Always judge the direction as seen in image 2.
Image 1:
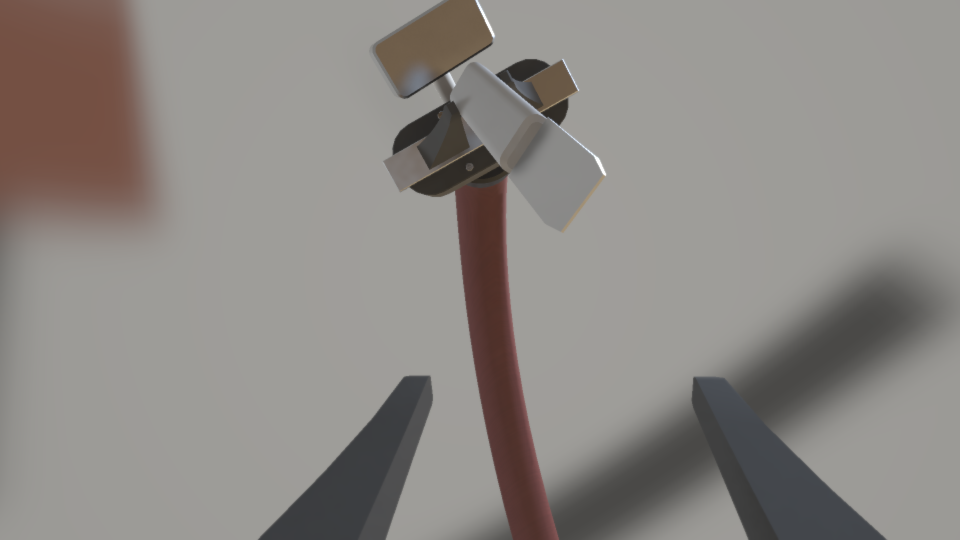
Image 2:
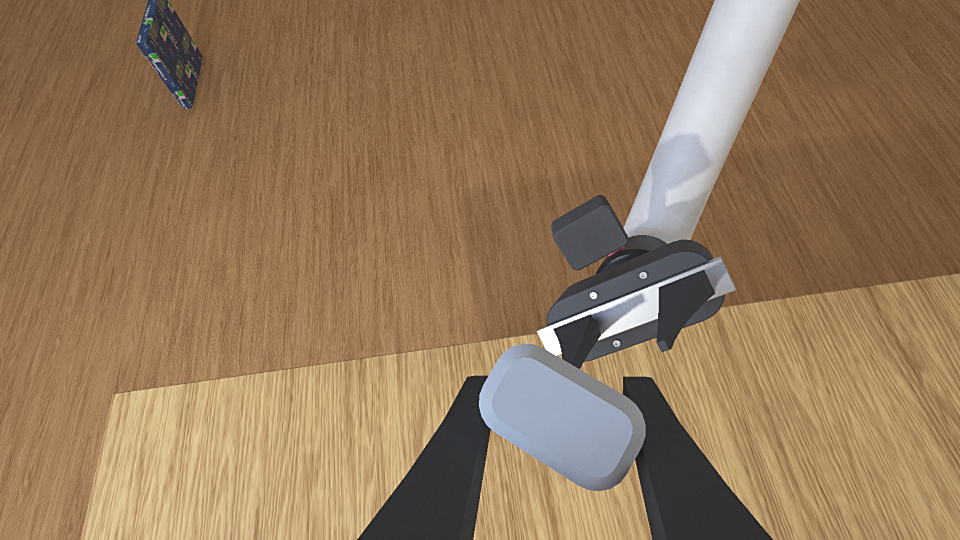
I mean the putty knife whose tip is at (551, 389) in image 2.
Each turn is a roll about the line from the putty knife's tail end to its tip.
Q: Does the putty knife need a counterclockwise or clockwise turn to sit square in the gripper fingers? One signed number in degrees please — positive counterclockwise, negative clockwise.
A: 30.7
